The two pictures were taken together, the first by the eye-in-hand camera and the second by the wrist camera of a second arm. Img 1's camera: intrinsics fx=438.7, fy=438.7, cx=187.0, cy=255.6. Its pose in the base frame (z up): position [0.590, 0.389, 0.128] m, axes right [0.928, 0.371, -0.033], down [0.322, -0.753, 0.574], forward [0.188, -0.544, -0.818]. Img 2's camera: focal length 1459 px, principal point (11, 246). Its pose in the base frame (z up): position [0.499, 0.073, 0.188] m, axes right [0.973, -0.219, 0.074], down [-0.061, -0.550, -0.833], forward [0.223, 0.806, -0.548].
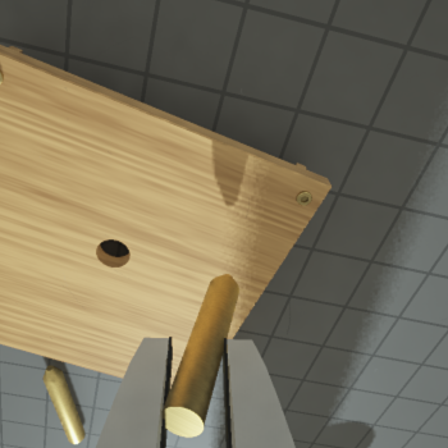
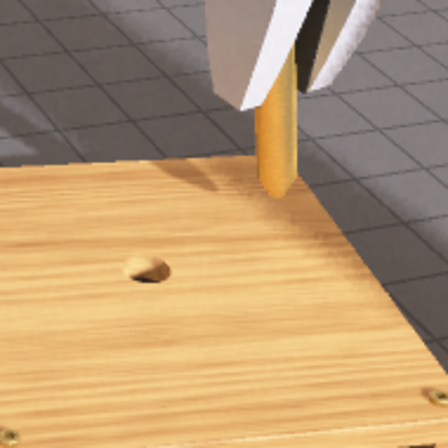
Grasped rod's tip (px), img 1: (227, 278)
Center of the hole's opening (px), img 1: (113, 253)
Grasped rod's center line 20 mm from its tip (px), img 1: (213, 323)
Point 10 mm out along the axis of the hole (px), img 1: (107, 273)
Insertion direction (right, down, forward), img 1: [0.03, -0.57, 0.82]
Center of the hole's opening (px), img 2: (146, 269)
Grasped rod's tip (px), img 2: (277, 193)
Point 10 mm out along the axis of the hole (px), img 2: (152, 228)
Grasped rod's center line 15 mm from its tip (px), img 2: (276, 136)
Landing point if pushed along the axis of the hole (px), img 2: (270, 230)
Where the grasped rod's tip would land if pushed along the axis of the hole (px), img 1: (226, 259)
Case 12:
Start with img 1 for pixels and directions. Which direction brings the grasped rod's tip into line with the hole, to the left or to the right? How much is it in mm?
Left, 34 mm
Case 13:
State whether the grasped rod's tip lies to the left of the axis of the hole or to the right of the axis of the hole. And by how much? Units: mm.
Right, 34 mm
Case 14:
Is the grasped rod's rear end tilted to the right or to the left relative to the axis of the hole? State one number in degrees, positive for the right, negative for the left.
-13
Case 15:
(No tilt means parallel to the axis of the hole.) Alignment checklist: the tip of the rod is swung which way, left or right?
right
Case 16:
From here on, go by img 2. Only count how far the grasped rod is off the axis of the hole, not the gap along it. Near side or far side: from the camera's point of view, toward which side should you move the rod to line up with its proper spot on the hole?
Near side
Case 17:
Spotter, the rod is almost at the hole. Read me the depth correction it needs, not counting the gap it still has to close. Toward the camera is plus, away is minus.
+24 mm
